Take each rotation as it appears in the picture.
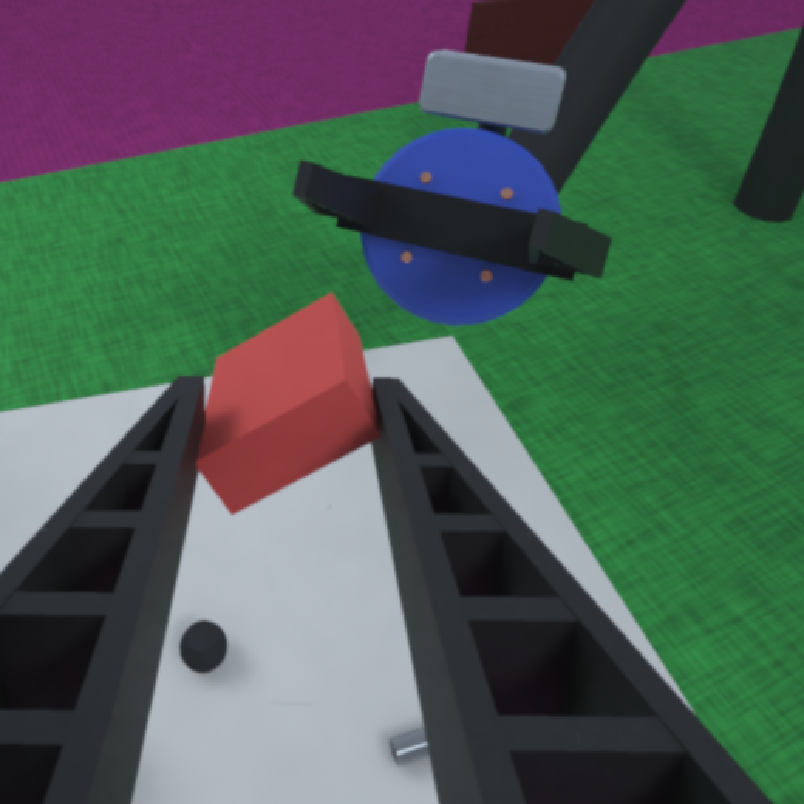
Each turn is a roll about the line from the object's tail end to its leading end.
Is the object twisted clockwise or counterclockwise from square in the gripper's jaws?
Counterclockwise

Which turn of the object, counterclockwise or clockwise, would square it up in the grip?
Clockwise
